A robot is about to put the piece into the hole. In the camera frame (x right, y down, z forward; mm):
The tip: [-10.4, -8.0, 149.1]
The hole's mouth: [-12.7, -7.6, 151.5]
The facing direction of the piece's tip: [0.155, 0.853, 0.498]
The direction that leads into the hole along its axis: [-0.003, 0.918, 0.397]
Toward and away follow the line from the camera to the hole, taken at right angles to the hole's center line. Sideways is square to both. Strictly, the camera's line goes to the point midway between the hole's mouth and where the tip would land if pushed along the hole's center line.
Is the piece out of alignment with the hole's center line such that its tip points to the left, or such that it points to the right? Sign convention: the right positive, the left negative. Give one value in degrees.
+9.6

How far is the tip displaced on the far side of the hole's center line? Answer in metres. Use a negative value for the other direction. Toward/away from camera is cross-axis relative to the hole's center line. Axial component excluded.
-0.0022

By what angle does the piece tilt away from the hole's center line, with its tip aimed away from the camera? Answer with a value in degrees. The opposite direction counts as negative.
+6.1

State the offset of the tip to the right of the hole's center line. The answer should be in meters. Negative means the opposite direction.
+0.0020
